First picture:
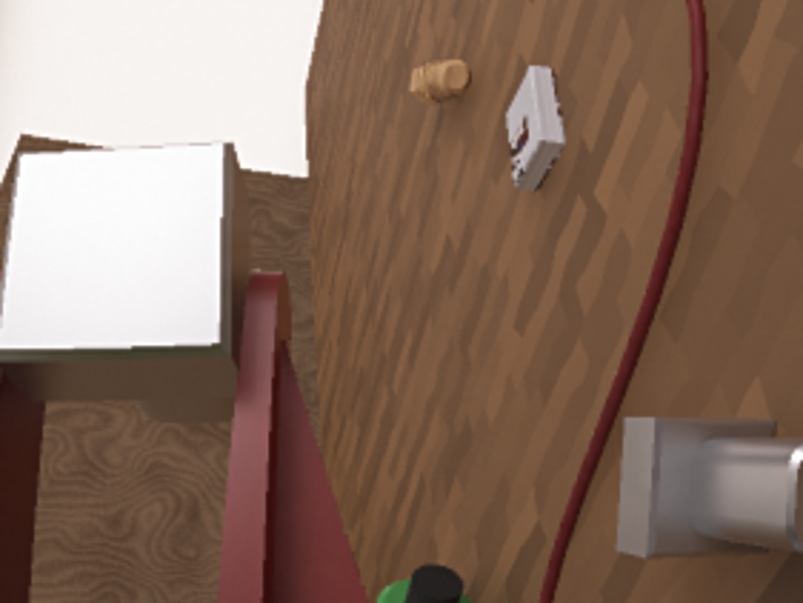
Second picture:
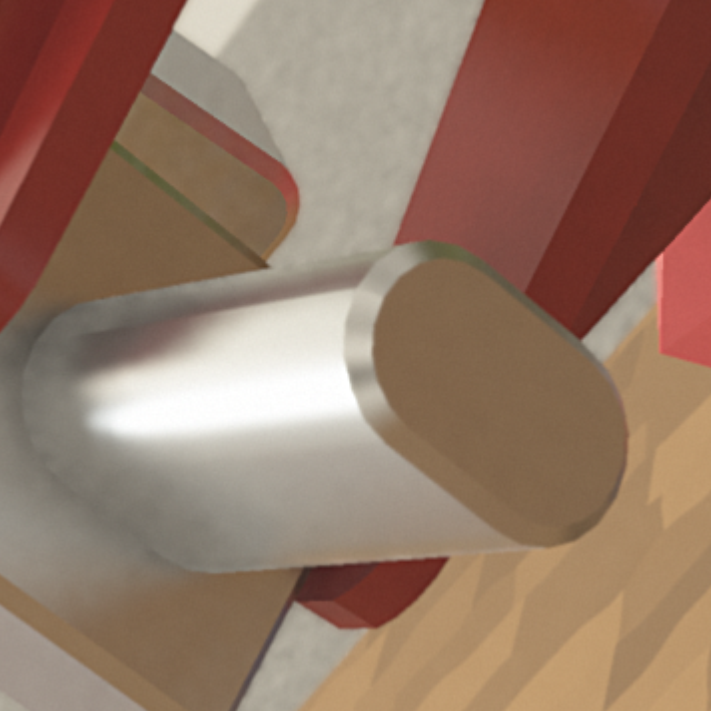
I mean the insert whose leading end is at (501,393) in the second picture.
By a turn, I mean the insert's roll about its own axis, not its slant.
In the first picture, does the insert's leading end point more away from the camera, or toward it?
Away
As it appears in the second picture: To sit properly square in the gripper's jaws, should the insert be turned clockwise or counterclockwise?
Counterclockwise
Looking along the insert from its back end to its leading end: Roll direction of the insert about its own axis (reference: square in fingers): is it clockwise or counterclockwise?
Counterclockwise
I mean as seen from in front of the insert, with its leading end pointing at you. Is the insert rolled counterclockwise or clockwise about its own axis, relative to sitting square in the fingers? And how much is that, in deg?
4.8° clockwise
